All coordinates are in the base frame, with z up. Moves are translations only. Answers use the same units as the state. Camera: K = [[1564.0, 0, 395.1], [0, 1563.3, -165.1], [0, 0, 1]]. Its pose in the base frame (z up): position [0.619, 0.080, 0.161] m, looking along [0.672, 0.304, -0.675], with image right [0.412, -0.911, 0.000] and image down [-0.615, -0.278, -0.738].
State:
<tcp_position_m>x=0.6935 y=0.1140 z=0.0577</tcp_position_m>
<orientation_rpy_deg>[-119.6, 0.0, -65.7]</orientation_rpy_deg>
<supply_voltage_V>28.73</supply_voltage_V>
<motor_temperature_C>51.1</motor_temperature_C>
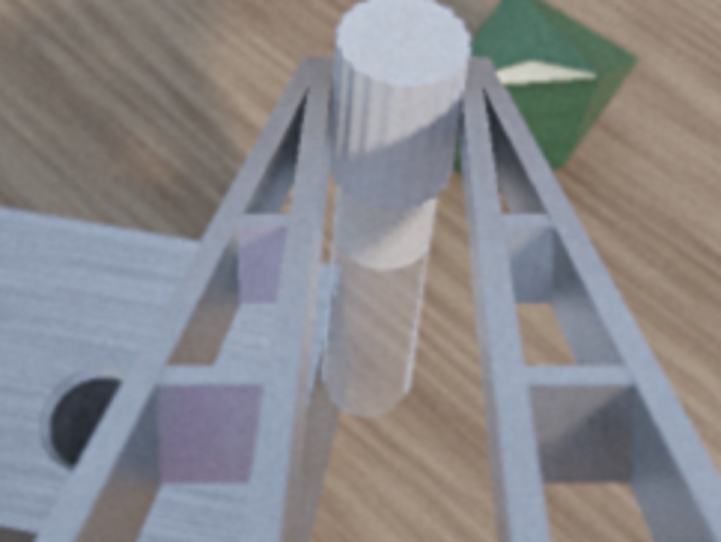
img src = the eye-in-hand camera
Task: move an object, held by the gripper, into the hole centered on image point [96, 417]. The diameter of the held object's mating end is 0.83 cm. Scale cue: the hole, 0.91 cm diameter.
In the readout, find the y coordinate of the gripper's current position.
0.1140
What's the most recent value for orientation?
[-119.6, 0.0, -65.7]
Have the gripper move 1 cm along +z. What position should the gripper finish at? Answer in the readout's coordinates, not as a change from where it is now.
x=0.6935 y=0.1140 z=0.0677
